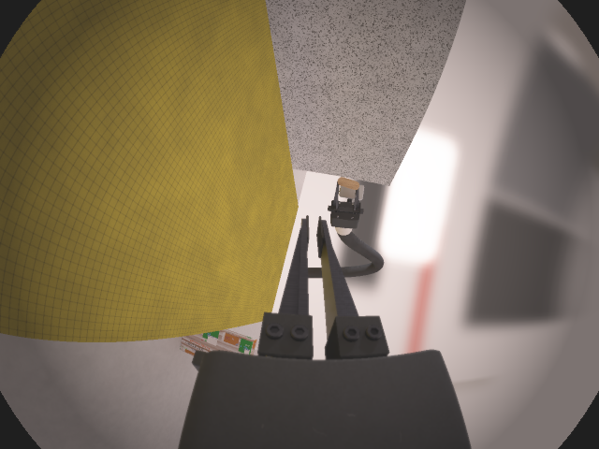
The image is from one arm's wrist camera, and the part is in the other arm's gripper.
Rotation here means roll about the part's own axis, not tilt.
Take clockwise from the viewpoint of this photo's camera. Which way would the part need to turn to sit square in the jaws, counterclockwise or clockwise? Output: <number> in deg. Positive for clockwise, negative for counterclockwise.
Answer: -12.7
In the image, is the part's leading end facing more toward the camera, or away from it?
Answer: toward
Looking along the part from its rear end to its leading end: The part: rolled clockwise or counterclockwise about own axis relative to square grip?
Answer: counterclockwise
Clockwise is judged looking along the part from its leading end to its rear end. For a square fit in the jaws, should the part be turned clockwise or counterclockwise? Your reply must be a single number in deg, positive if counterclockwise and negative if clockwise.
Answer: 12.7
